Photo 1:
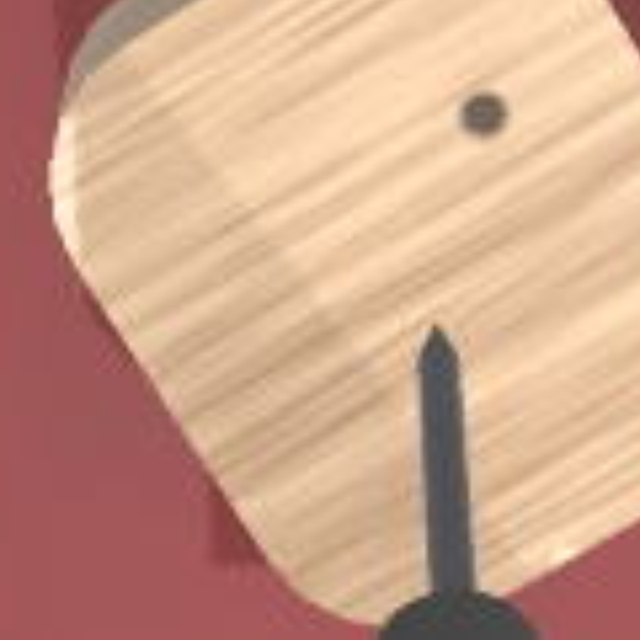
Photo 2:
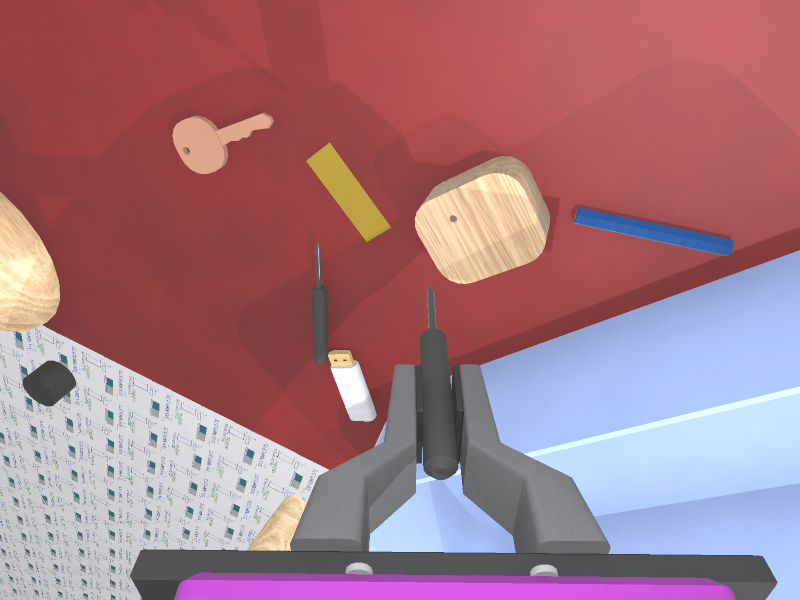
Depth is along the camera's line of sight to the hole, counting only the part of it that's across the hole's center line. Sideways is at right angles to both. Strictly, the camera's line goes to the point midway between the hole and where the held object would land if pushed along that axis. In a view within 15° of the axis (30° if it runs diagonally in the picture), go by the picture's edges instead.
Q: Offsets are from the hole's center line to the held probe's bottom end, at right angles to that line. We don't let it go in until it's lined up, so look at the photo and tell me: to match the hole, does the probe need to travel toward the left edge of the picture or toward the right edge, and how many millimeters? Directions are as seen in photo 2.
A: Toward the left edge, 4.6 mm
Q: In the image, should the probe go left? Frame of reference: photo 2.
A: Yes
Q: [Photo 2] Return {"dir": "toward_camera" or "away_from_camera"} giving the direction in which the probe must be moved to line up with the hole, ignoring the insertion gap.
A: {"dir": "toward_camera"}
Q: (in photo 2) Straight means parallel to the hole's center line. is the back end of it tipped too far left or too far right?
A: right
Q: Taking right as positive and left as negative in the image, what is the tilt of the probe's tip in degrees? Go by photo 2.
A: -16°
